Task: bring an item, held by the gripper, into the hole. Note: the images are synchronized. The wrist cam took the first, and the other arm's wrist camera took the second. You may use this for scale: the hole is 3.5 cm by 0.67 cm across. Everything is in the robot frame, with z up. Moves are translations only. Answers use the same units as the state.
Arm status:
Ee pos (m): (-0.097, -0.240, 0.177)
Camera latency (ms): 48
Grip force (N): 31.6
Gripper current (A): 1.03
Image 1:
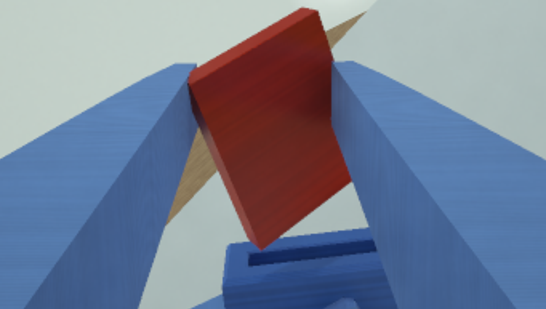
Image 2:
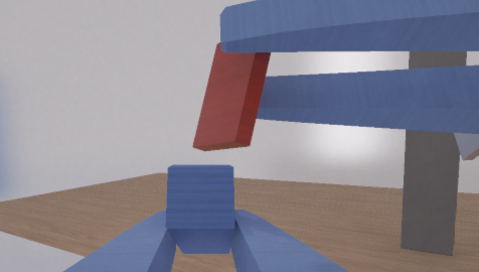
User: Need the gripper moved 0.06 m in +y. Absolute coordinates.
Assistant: (-0.097, -0.180, 0.177)
